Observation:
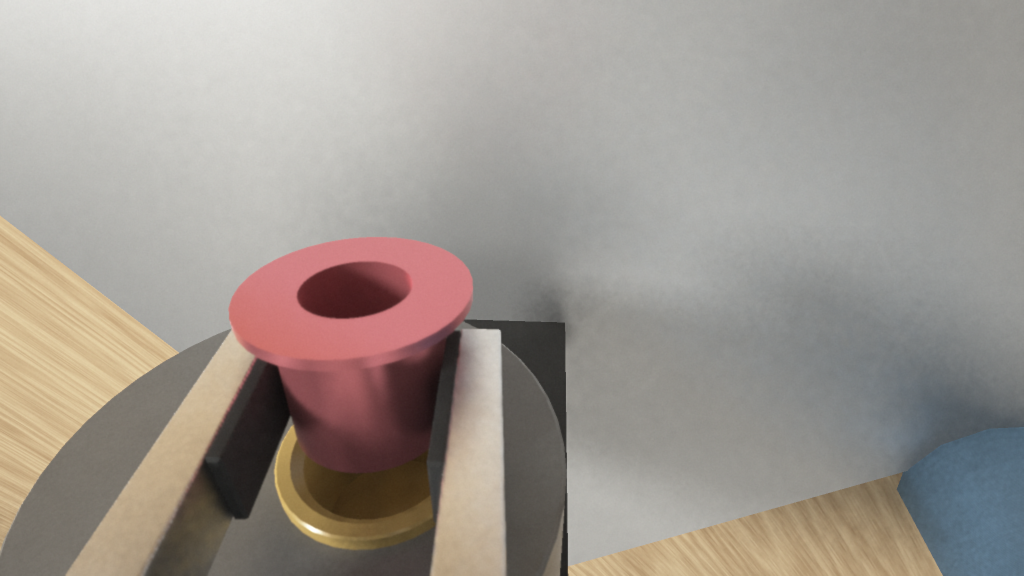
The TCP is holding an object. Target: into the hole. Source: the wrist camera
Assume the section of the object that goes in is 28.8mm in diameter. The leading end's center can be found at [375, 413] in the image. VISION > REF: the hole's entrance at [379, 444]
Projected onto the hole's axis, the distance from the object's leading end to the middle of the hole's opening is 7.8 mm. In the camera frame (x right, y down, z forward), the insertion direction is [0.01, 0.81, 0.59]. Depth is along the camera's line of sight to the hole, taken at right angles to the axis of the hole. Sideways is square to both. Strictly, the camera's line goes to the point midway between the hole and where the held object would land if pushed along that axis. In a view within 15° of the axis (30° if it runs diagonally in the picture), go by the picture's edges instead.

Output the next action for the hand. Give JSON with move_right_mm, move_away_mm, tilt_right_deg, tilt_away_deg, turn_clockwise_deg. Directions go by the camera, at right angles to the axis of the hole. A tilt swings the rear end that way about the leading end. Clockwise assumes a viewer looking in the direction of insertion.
{"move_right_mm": -0.5, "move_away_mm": -1.0, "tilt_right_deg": -3, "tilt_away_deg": -5, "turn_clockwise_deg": 0}
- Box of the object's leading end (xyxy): [296, 366, 450, 472]
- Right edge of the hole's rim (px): [452, 423]
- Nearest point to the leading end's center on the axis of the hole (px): [373, 418]
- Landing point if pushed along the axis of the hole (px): [381, 440]
